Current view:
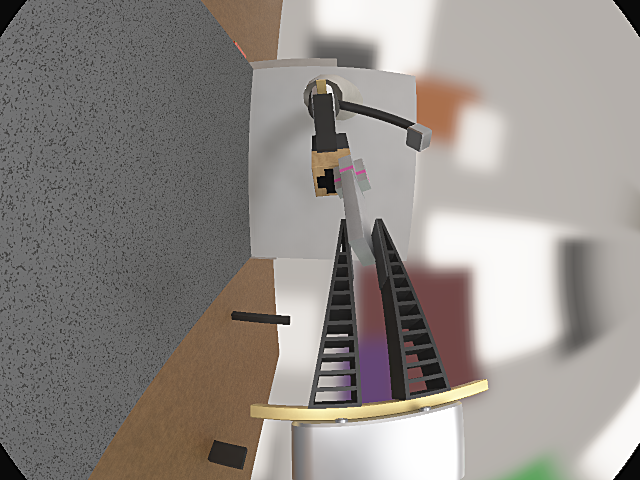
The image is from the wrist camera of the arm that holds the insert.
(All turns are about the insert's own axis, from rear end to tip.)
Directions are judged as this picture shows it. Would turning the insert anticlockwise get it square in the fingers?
no

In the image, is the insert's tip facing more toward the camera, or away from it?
away

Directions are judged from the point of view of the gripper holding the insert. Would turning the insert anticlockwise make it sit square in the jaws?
no
